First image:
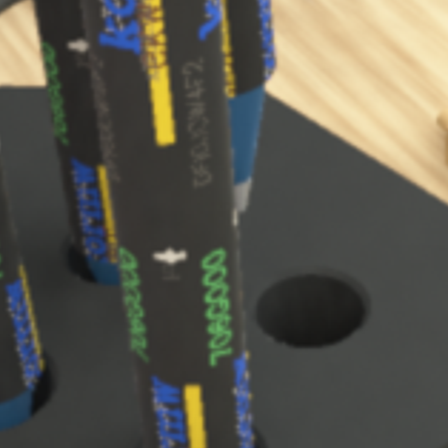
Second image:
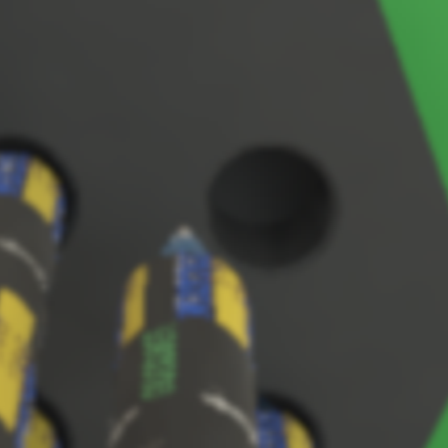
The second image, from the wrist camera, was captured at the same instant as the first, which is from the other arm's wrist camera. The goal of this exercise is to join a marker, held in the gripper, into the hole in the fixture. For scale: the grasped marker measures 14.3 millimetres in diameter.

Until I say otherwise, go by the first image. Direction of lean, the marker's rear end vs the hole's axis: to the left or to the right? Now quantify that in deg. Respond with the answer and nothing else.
2° left
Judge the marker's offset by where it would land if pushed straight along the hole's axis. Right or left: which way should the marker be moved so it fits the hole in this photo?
right
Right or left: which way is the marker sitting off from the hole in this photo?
left
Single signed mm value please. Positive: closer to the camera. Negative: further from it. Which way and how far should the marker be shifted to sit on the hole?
5.9
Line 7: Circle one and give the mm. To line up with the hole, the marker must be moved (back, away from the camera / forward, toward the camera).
Forward, toward the camera, 5.9 mm
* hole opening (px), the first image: [309, 305]
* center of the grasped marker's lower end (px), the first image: [240, 208]
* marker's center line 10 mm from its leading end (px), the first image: [234, 156]
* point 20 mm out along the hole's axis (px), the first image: [306, 201]
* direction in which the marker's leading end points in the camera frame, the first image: [0.06, 0.74, 0.67]
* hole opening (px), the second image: [269, 210]
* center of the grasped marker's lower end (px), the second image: [184, 234]
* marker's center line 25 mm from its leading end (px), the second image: [184, 309]
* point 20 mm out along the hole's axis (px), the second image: [277, 254]
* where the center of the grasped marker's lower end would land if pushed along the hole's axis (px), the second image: [183, 203]
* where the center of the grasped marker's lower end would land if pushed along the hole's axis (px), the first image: [245, 283]
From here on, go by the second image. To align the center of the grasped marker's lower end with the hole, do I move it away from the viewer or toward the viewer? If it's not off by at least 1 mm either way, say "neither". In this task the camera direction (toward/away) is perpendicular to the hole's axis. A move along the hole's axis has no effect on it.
away
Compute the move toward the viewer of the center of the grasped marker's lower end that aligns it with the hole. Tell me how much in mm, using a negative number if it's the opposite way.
-2.2
